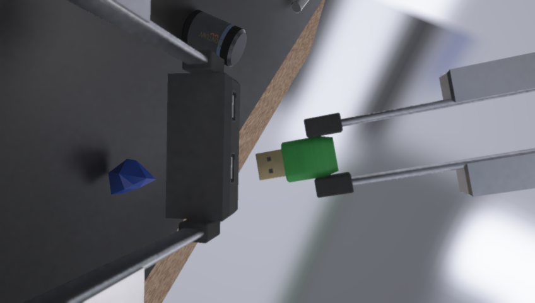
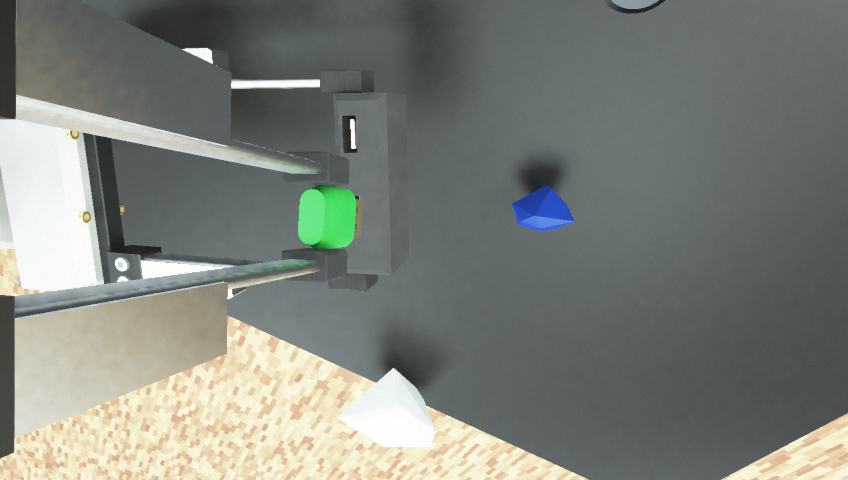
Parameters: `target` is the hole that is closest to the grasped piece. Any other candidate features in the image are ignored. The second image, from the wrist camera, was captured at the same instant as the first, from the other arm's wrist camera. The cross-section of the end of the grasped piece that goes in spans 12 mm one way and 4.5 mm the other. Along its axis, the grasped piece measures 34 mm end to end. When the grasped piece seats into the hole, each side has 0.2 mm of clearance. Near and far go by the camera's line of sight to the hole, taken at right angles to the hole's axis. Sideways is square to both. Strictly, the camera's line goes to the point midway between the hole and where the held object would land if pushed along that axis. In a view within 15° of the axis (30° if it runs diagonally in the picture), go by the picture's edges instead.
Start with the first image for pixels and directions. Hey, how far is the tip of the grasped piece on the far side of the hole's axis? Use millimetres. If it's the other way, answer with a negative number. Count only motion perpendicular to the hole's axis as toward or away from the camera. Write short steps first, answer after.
The first image: tip at (258, 167), hole at (232, 168)
The second image: tip at (355, 218), hole at (353, 213)
Let g be the gap along the axis, d the offset away from the first image's camera, and s the offset downward in the first image
s ≈ -0.9 mm
In the first image it looks 11.5 mm out along the axis: 0.96 g + 0.27 d = 11.5
In the second image it looks 0.0 mm out along the axis: 0.38 g - 0.79 d + 0.49 s = 0.0
Solving: g = 10.7 mm, d = 4.6 mm
Answer: 4.6
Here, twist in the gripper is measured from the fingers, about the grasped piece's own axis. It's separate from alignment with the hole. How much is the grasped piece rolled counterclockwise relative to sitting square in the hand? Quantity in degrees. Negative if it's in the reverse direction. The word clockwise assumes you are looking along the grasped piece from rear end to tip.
-2
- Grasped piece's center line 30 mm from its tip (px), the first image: (325, 155)
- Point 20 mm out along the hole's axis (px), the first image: (277, 169)
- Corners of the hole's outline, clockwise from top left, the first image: (231, 154), (234, 153), (233, 181), (230, 182)
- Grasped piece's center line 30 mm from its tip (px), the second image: (318, 217)
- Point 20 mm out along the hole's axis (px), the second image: (331, 225)
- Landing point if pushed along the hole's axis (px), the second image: (365, 212)
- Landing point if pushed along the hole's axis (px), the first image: (235, 166)
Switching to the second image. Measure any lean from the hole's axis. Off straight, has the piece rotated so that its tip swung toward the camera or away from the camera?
Away from the camera
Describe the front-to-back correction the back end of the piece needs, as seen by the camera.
Leaning away from the camera
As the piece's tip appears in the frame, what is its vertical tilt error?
Tip tilted down
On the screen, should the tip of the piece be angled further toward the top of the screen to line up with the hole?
Yes
